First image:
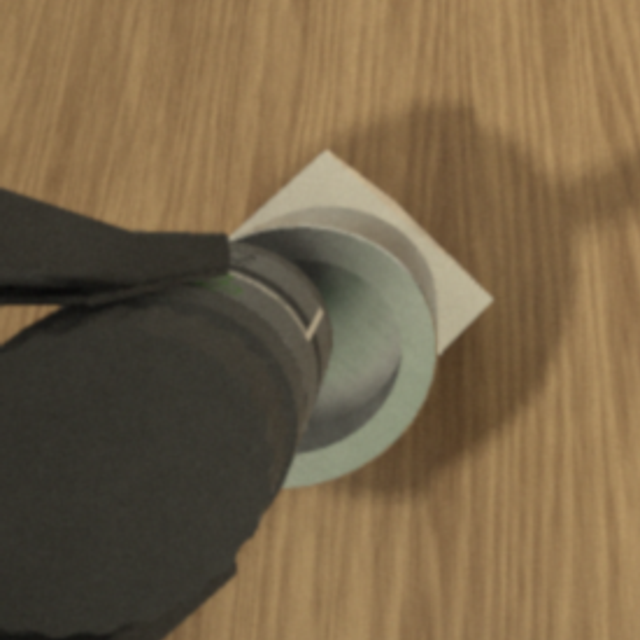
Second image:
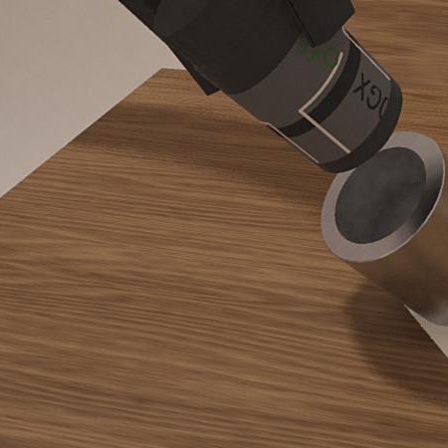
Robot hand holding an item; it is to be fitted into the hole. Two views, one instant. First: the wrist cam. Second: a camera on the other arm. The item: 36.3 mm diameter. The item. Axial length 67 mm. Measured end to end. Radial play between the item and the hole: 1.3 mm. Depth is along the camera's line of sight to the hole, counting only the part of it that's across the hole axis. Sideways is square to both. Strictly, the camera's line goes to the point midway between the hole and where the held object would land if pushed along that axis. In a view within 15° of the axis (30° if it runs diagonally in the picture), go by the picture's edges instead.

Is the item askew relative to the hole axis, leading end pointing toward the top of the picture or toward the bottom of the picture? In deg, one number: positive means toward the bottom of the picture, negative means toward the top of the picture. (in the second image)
-2
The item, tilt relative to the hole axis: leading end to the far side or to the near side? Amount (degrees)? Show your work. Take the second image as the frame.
Leading end at (359, 127)
50 mm back along its center line: (246, 24)
If it were straight, that would be at (250, 21)
The difference has a component of 1.8 px to the far side
At about 1.55 px/mm, that's 1.8 / 1.55 = 1.2 mm
Its tail end leans asin(1.2 / 50) = 1° that way, so its leading end points to the near side
=> near side, 1°
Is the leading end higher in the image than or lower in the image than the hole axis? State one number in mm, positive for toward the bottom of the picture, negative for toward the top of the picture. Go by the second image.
-12.2
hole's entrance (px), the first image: (295, 357)
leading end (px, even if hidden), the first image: (216, 343)
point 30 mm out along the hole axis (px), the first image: (272, 392)
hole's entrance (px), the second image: (378, 194)
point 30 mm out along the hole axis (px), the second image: (324, 147)
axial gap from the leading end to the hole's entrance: 24.4 mm
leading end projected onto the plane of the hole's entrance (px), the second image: (401, 167)
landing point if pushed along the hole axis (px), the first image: (241, 320)
